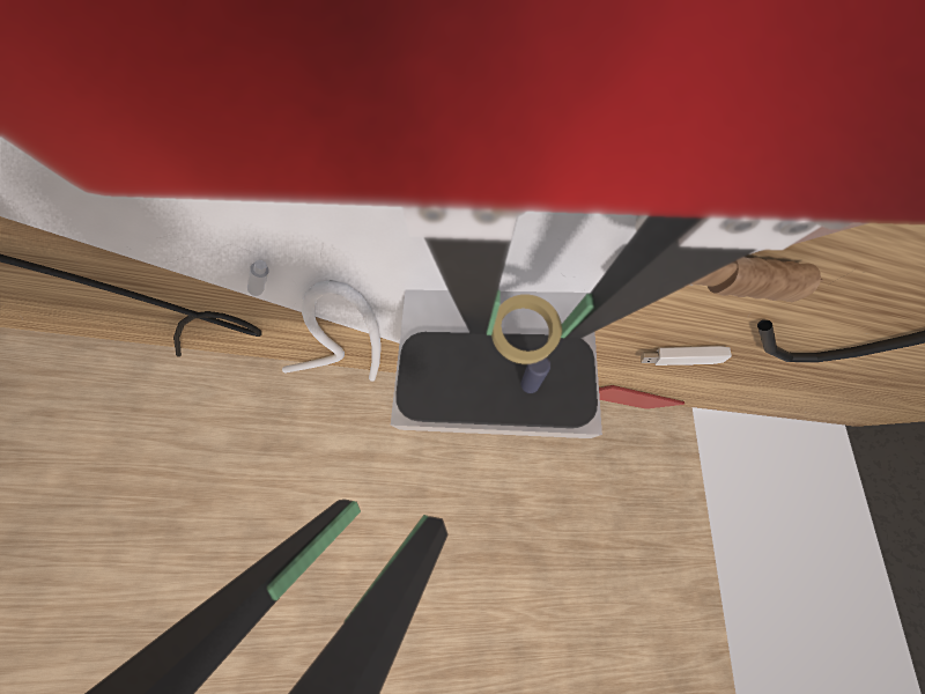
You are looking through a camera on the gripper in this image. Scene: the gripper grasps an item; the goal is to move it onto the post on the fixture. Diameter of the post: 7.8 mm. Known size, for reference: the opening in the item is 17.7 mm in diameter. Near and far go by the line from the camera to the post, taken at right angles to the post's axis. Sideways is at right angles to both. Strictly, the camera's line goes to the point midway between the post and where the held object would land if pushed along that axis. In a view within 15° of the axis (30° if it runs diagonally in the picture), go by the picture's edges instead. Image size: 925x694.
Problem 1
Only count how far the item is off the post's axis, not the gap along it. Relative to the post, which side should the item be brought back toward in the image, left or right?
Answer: Right
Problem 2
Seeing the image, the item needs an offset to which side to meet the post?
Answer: The right
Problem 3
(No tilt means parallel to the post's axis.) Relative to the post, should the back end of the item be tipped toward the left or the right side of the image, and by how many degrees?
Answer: Toward the left side, 5 degrees
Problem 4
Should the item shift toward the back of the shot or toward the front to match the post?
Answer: Toward the front
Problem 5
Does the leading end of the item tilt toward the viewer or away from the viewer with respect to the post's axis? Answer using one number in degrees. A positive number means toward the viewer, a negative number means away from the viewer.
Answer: -2
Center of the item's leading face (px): [524, 331]
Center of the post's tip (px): [539, 364]
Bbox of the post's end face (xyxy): [530, 355, 548, 373]
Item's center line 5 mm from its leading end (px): [526, 327]
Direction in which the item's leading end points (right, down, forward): [0.00, 0.27, 0.96]
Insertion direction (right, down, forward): [0.07, 0.33, 0.94]
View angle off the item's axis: 20°
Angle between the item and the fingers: 0°
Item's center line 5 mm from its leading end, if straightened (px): [525, 326]
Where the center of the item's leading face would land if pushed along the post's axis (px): [523, 332]
